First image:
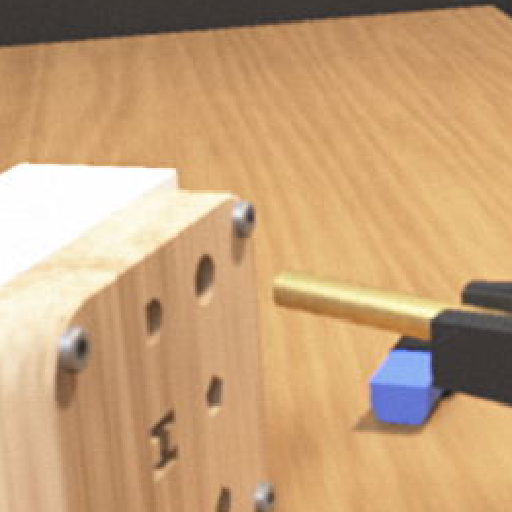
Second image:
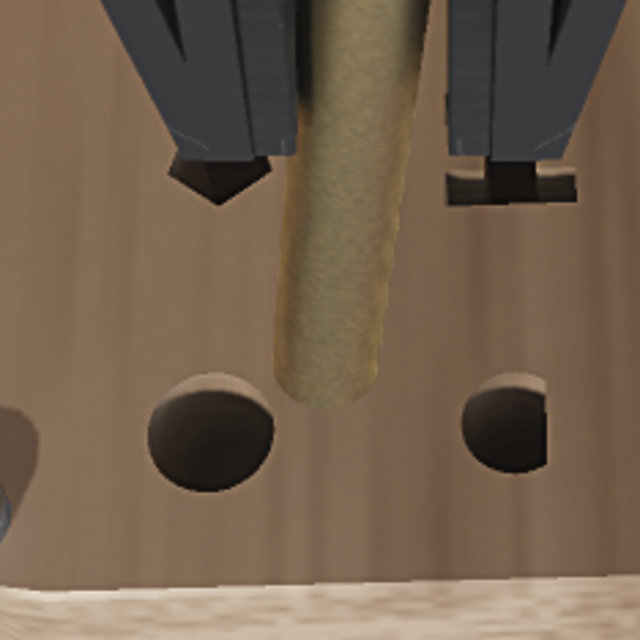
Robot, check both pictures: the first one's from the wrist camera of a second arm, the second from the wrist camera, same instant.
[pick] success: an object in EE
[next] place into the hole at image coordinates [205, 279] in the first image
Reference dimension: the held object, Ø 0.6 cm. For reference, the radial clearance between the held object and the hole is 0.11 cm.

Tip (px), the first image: (283, 287)
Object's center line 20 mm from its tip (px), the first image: (403, 313)
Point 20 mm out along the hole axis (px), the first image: (323, 286)
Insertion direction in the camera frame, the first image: [-0.93, -0.04, 0.36]
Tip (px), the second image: (324, 363)
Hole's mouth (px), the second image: (210, 432)
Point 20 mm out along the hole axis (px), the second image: (157, 301)
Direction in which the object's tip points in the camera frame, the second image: [-0.09, 0.50, 0.86]
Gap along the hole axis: 17.1 mm
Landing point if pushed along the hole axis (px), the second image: (354, 470)
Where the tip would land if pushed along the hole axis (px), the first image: (179, 280)
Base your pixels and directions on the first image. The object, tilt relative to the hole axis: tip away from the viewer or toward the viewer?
Away
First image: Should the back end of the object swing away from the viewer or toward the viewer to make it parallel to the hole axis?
Away
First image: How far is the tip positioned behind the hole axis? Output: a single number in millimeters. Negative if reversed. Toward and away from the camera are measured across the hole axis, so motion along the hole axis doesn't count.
-9.7
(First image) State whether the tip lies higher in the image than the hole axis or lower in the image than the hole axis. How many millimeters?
Lower, 0.5 mm
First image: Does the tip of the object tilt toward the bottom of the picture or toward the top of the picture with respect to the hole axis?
Up
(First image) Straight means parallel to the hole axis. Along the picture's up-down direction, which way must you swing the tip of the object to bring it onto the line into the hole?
Downward
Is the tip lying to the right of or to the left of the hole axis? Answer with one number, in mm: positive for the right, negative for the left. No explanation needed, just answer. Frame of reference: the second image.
7.9
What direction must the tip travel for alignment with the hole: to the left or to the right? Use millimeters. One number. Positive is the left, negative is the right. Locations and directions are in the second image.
7.9
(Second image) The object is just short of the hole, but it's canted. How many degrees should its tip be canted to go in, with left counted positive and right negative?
-10°
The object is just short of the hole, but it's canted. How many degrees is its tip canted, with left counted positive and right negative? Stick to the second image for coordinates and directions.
+10°
